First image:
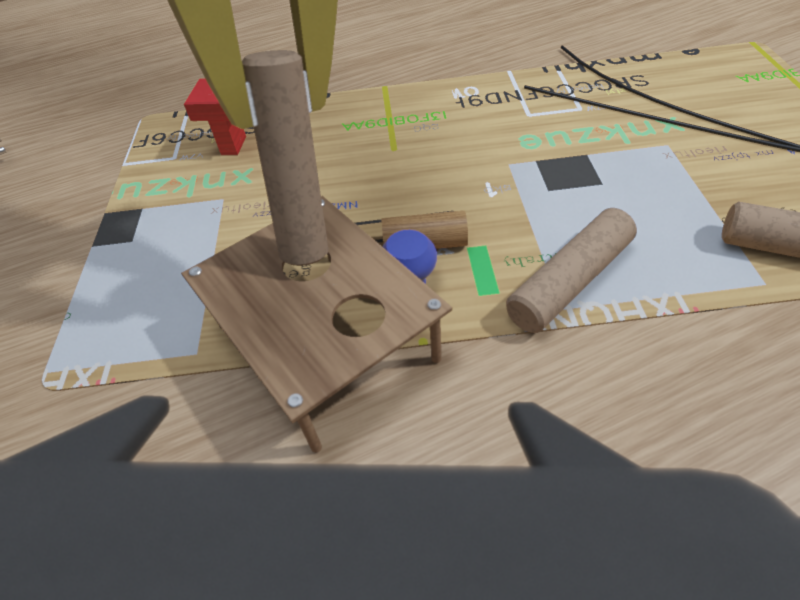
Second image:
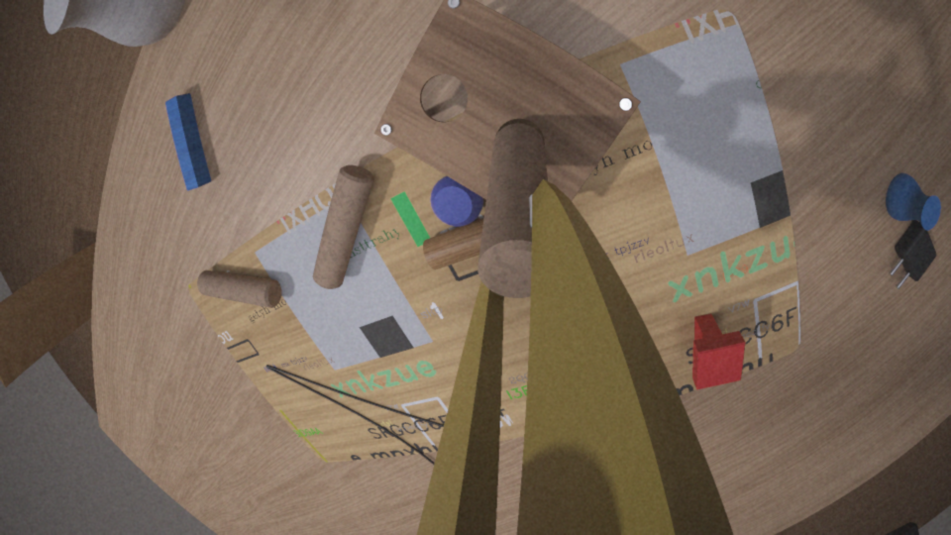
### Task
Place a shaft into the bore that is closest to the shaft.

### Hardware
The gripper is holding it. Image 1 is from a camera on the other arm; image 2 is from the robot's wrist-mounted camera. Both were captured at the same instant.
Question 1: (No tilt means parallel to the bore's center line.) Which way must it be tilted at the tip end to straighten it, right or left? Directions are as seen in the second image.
right
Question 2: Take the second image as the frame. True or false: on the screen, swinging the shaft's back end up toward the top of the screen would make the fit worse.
False
